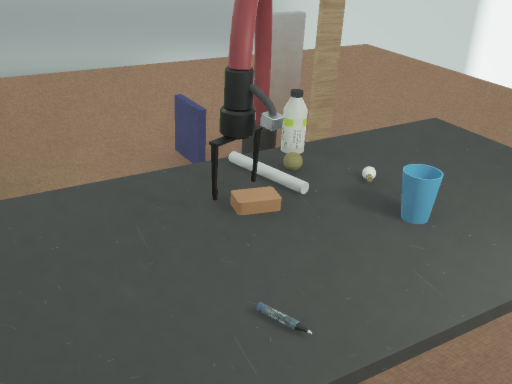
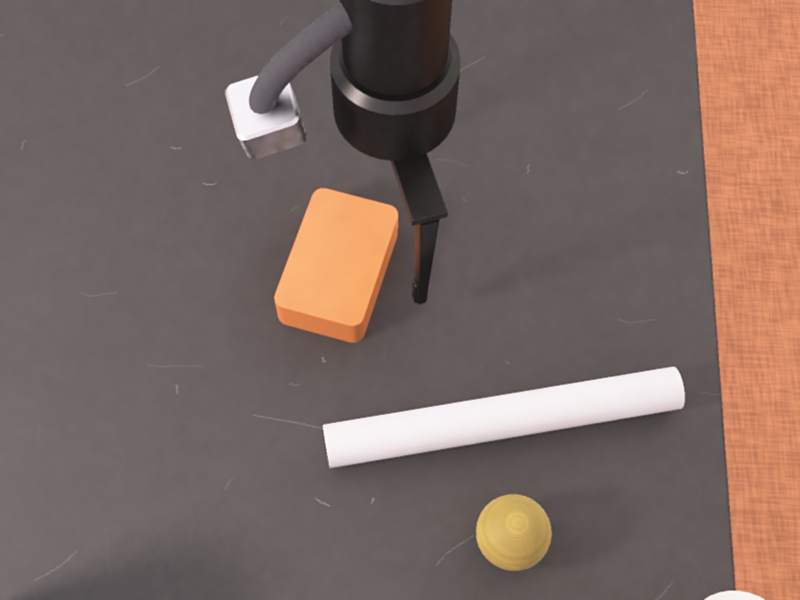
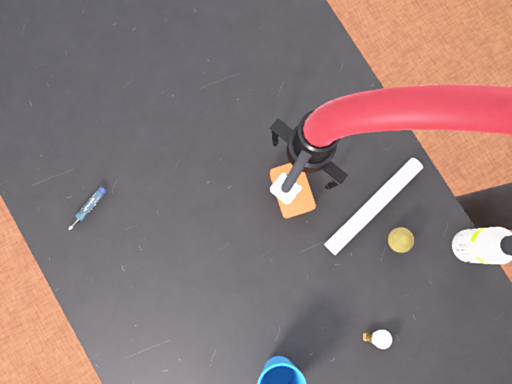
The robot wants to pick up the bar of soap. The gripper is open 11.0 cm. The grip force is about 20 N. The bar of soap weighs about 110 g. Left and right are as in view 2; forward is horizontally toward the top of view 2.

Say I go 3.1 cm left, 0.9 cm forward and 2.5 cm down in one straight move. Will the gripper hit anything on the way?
Yes.
